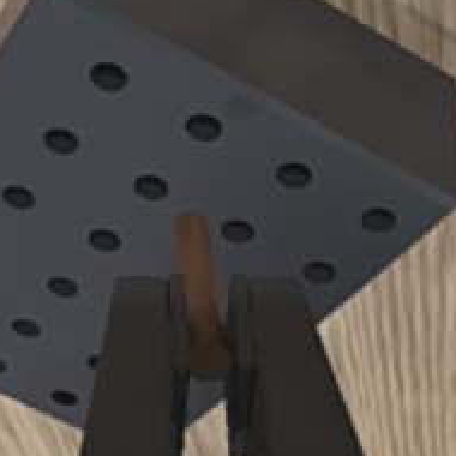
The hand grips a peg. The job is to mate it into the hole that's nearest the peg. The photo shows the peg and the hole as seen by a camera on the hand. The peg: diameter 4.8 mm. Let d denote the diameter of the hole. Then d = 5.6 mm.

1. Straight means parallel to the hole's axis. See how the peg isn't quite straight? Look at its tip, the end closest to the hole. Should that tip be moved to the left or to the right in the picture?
Right
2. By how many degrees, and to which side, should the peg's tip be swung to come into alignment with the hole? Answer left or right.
7 degrees, right
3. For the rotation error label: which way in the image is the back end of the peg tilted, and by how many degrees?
Right, 7°
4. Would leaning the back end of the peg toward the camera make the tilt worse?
Yes
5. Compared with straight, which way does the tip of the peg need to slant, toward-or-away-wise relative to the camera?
Toward the camera
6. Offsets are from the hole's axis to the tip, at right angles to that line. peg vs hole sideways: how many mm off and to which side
0.8 mm, right
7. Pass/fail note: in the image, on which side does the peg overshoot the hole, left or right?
Right
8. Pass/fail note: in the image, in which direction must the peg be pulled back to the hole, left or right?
Left
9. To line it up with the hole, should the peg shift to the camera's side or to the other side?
the other side
